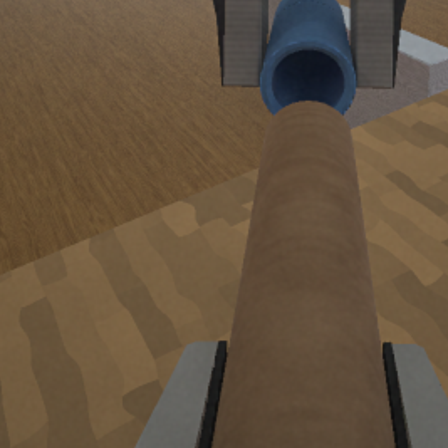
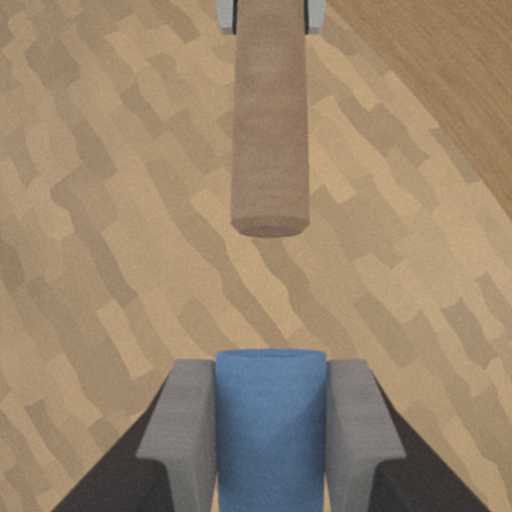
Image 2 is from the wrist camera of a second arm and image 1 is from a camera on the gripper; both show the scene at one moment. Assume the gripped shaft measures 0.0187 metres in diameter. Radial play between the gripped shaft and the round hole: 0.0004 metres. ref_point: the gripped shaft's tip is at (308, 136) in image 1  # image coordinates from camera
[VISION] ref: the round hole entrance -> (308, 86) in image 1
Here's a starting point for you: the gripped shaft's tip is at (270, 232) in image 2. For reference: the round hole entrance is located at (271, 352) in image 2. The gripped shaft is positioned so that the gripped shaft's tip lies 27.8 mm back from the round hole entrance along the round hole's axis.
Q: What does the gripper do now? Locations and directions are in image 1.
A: It's lined up and straight, so push it straight in.
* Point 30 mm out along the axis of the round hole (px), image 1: (307, 141)
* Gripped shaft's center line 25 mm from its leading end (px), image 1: (307, 204)
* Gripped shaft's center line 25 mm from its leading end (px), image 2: (270, 133)
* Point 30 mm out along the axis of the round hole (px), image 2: (271, 223)
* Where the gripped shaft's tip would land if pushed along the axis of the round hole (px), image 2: (270, 352)
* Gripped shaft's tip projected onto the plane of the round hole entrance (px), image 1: (308, 86)
